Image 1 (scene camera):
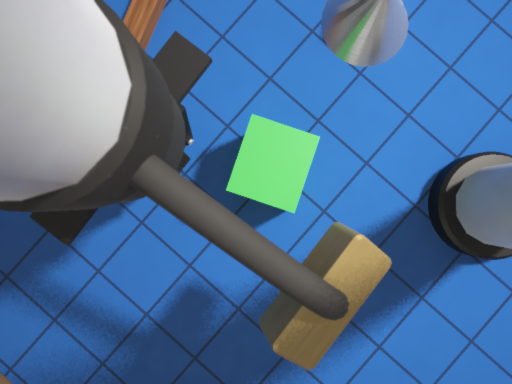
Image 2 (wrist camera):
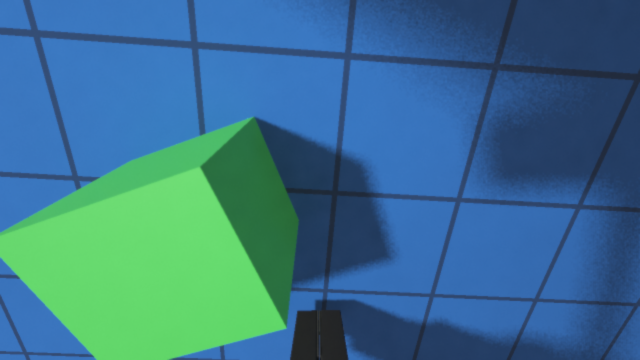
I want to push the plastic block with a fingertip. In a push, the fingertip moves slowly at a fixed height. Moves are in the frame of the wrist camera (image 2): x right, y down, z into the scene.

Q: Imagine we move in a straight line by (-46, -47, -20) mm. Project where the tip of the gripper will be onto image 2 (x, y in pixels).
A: (213, 237)

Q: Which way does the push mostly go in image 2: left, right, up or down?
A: left

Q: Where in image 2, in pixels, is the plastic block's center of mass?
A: (192, 227)

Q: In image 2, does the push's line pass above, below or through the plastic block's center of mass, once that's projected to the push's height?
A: Below it

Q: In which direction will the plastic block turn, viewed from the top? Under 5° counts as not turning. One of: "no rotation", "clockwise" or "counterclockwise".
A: clockwise
